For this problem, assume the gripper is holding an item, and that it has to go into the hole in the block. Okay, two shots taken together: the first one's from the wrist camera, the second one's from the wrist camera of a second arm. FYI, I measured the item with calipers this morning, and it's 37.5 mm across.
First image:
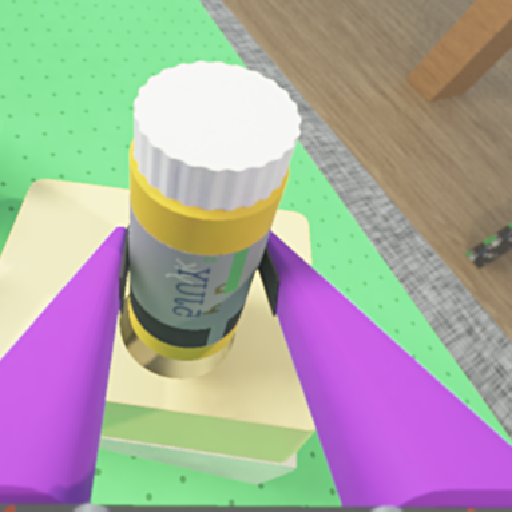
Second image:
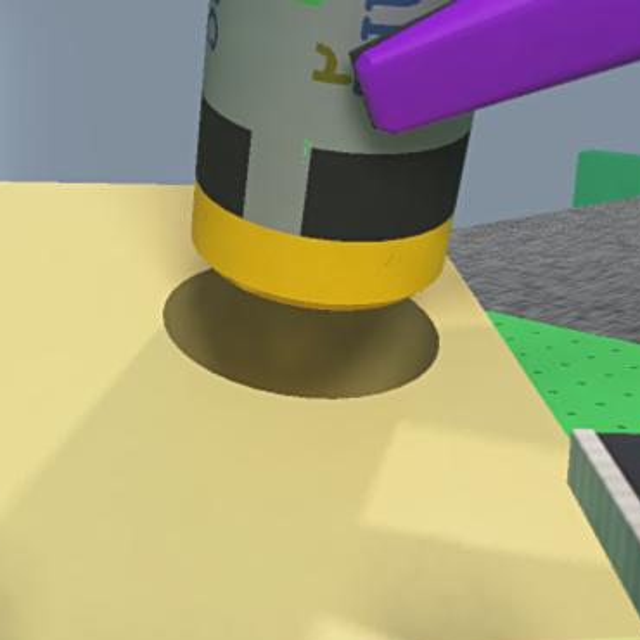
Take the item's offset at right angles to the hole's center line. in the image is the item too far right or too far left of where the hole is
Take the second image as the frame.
too far right

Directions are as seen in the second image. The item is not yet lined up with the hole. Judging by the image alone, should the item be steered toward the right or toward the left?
Toward the left

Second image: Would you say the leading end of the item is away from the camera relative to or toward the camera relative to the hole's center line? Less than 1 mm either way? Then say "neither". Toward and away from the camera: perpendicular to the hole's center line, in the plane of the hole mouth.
Away
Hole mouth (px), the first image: x=177, y=320
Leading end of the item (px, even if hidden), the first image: x=183, y=310
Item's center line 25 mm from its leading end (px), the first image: x=190, y=270
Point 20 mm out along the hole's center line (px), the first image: x=182, y=292
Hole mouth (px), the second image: x=301, y=323
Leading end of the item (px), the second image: x=316, y=255
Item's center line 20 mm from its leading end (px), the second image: x=334, y=126
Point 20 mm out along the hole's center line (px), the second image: x=318, y=201
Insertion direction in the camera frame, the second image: [-0.10, 0.83, 0.55]
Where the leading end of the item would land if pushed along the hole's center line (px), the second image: x=307, y=318
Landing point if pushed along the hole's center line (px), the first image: x=181, y=324
